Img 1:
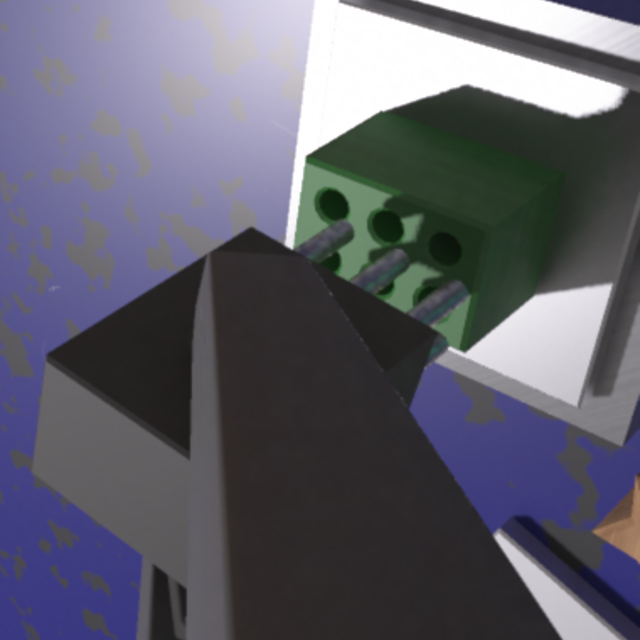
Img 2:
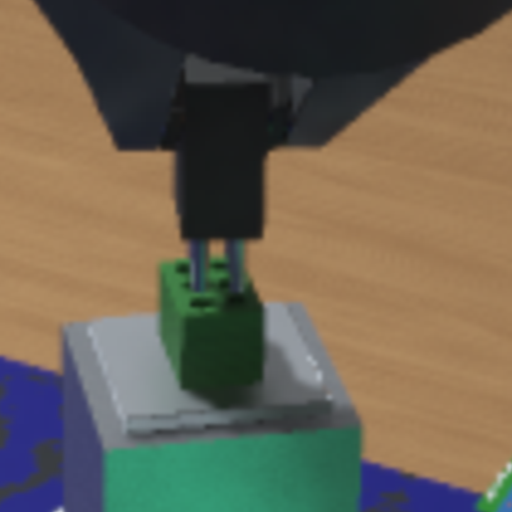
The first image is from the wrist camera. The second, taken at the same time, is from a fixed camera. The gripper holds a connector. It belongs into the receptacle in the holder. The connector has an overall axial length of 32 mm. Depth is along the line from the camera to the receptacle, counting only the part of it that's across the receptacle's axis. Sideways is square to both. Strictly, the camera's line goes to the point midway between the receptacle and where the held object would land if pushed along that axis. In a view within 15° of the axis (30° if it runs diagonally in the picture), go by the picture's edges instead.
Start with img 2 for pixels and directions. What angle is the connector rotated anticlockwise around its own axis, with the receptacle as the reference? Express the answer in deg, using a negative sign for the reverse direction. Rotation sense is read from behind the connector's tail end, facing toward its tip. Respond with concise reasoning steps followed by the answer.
Across its tip, its midline runs from [192, 272] to [239, 271]
Matched to the receptacle, that would run from [193, 274] to [238, 270]
So it's rolled about 7° clockwise
Answer: -7
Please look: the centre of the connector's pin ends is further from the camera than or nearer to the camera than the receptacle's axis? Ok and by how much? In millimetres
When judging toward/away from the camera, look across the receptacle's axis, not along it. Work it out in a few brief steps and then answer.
Img 2: tip at [215, 272], receptacle at [211, 283]
Img 1: tip at [390, 286], receptacle at [381, 254]
Let g be the gap along the axis, d the offset away from img 2's camera, and s the offset to the right in img 2
s ≈ 0.5 mm
In img 2 it looks 1.6 mm out along the axis: 0.88 g + 0.48 d = 1.6
In img 1 it looks 2.4 mm across the axis (down is positive): -0.91 d - 0.42 s = 2.4
Solving: g = 3.4 mm, d = -2.9 mm
Answer: 2.9 mm nearer
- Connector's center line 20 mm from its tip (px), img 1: [236, 398]
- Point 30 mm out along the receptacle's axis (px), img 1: [144, 421]
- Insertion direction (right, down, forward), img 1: [0.71, -0.43, 0.55]
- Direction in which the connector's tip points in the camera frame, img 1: [0.71, -0.43, 0.55]
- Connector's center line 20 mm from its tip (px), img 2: [219, 141]
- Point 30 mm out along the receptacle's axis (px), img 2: [216, 87]
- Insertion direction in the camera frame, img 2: [0.03, 0.84, 0.54]
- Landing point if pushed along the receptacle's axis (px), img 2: [215, 293]
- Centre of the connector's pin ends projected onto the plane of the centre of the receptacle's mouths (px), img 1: [413, 269]
